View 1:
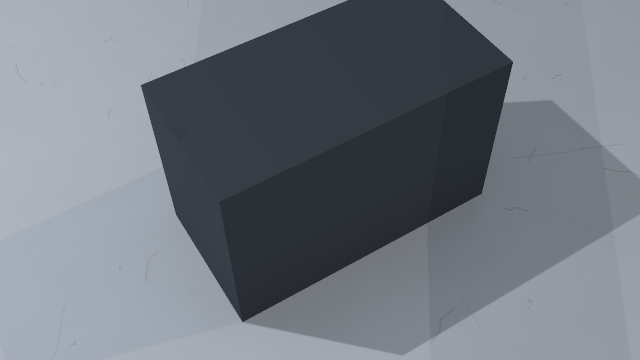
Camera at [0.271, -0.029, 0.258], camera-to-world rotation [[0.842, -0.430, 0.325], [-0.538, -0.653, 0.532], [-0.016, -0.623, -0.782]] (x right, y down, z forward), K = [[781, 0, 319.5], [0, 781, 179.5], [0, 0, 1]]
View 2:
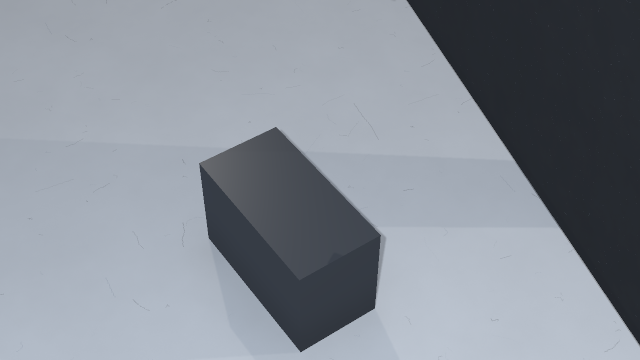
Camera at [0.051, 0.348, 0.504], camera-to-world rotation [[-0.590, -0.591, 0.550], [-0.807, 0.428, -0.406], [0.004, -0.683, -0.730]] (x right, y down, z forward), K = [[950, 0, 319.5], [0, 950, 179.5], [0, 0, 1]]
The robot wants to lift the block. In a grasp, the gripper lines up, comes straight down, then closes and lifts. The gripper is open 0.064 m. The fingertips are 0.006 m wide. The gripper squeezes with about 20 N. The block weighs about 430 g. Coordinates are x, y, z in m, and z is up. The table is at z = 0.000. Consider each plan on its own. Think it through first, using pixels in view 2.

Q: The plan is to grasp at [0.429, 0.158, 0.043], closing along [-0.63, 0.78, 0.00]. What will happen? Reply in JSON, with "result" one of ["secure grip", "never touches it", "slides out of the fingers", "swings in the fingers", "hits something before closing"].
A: Open fingertips: [193, 232] and [225, 162]
Their height above the table: 0.043 m
Way in: clear.
The fingers overlap it by 0.031 m from their tips.
They meet a corner or a slope.
That's too steep for friction to hold.
Answer: {"result": "slides out of the fingers"}

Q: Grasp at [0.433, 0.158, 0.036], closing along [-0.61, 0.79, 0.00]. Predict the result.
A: Open fingertips: [190, 234] and [224, 165]
Their height above the table: 0.036 m
Way in: clear.
The fingers overlap it by 0.038 m from their tips.
They only catch its edge, so the first finger pushes it aside.
Answer: A finger catches its edge, and pushes it aside.
